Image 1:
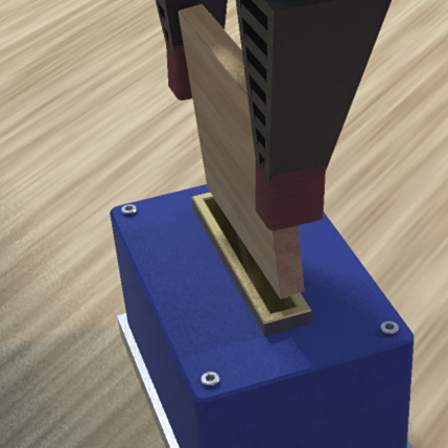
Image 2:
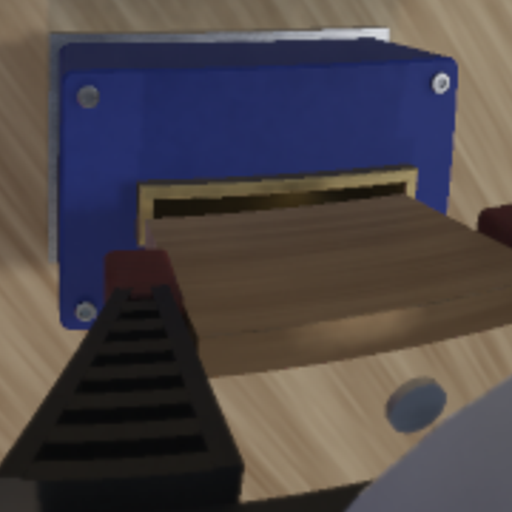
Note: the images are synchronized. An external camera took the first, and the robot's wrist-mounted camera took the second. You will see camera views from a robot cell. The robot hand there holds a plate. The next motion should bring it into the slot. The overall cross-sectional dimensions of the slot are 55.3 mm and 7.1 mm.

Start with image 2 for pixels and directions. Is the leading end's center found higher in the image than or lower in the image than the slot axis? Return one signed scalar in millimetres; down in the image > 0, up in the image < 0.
0.9
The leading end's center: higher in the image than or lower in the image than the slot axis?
lower
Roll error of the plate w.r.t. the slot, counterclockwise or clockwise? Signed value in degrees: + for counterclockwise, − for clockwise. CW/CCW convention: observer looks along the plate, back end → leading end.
2
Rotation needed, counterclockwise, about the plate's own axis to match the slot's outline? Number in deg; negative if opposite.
-2
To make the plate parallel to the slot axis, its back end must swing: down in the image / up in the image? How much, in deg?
down, 4 degrees
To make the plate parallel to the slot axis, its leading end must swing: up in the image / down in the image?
up
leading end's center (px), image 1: (252, 236)
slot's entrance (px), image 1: (247, 248)
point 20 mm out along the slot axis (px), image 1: (243, 188)
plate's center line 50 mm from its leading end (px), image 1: (230, 71)
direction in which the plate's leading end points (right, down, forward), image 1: [0.12, 0.75, 0.65]
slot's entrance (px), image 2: (285, 209)
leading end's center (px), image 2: (280, 223)
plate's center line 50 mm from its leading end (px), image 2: (380, 317)
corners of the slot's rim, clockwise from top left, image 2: (153, 200), (405, 182), (402, 213), (152, 232)
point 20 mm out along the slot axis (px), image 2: (316, 243)
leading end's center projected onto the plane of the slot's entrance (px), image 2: (272, 214)
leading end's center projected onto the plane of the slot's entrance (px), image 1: (253, 253)
